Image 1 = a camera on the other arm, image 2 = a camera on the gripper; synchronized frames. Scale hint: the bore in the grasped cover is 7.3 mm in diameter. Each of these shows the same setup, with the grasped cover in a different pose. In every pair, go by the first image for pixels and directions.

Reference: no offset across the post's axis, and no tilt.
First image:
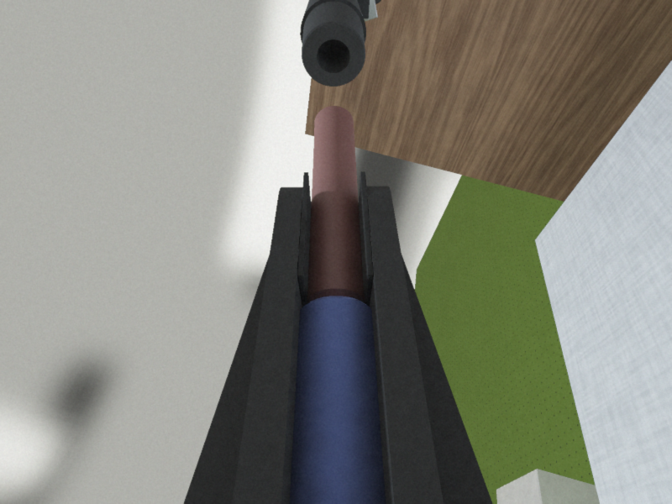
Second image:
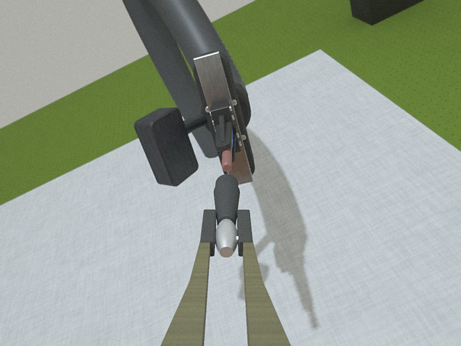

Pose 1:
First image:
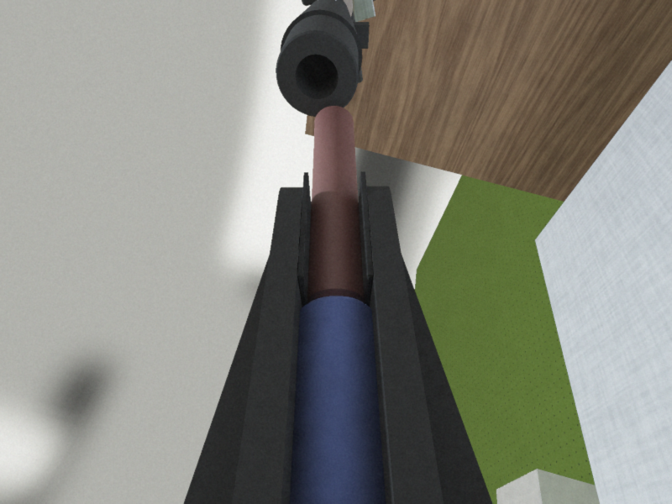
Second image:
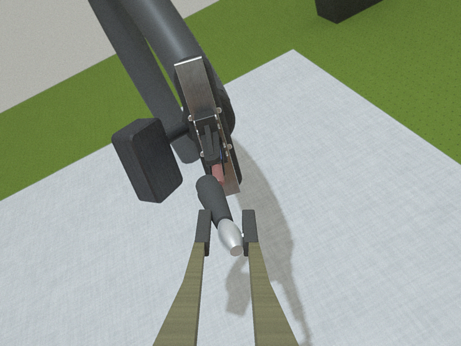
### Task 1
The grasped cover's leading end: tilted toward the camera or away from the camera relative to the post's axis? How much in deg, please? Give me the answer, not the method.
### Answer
toward, 10°

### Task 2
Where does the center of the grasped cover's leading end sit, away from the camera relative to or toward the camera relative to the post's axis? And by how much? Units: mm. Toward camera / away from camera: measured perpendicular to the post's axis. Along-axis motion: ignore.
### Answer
toward, 7.1 mm

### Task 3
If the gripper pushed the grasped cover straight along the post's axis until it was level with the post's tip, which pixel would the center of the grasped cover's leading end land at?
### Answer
(316, 81)

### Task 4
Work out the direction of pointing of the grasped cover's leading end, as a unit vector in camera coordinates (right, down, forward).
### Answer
[-0.04, 0.69, -0.72]

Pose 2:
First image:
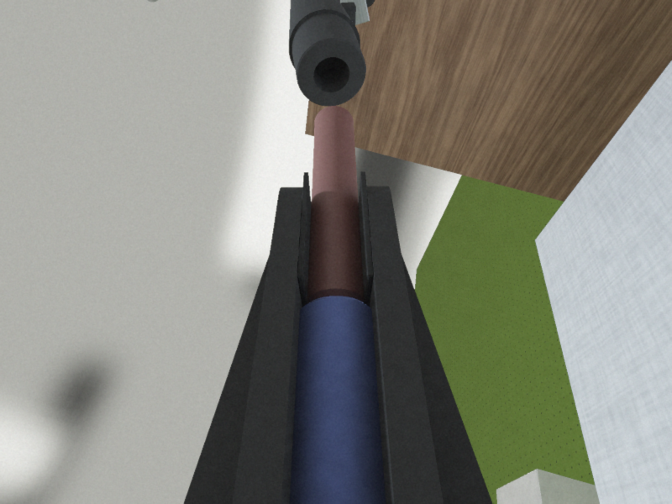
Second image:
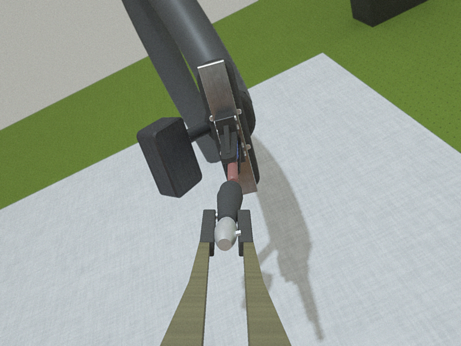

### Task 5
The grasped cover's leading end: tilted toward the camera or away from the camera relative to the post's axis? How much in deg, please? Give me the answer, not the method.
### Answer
away, 1°

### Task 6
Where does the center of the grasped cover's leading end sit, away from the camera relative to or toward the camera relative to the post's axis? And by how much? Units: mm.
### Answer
toward, 1.5 mm

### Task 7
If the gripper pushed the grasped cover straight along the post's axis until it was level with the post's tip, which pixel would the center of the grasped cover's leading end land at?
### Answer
(331, 111)

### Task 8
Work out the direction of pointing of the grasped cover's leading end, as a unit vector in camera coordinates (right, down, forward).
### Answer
[0.15, 0.80, -0.58]

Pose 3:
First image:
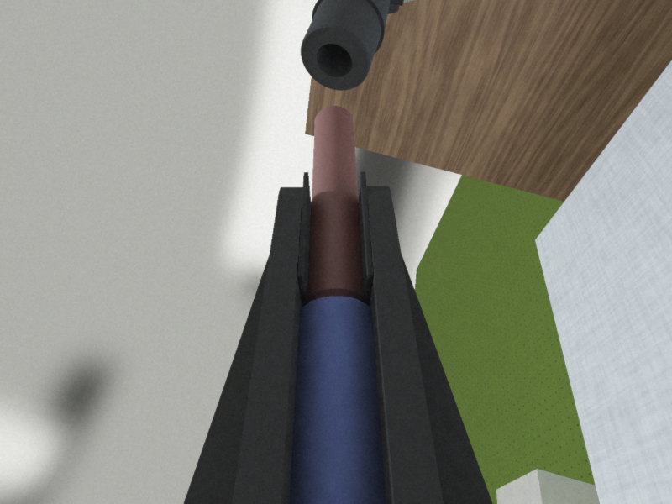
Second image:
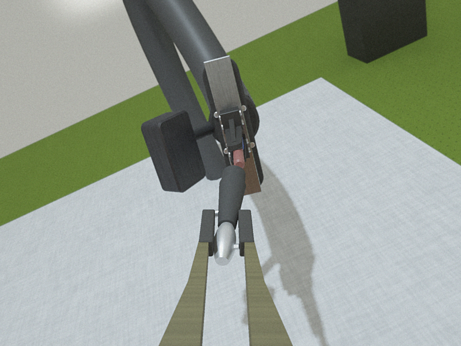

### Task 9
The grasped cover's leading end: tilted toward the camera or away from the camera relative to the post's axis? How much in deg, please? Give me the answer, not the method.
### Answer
away, 10°

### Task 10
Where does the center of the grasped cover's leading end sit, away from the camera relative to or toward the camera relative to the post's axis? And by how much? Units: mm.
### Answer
toward, 3.8 mm

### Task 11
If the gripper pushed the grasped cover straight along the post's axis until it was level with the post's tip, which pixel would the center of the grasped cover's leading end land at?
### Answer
(334, 100)

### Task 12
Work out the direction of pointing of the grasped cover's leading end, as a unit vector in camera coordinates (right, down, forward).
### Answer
[-0.26, 0.87, -0.43]

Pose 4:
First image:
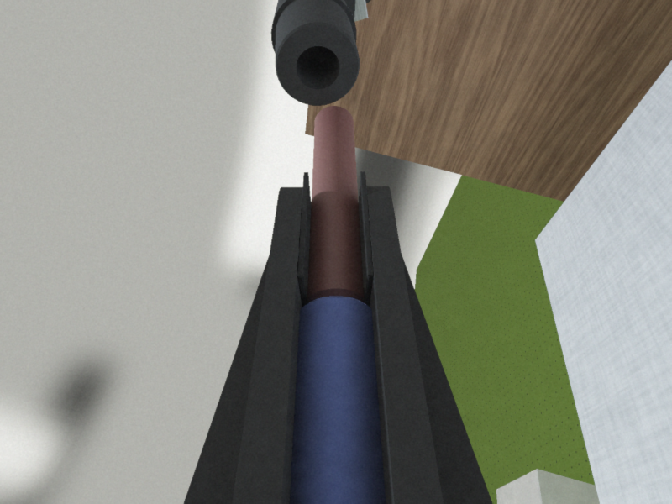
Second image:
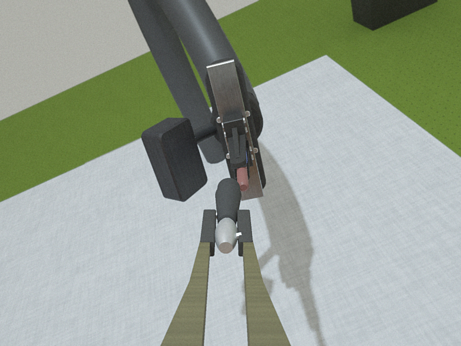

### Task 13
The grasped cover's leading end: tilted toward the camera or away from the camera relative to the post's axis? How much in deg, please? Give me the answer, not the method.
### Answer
0°

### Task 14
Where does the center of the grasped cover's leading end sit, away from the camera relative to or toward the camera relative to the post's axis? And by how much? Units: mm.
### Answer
toward, 8.6 mm

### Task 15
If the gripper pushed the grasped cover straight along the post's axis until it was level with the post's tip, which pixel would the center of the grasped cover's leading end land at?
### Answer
(317, 73)

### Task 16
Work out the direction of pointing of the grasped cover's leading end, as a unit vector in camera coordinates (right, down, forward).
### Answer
[0.09, 0.80, -0.59]
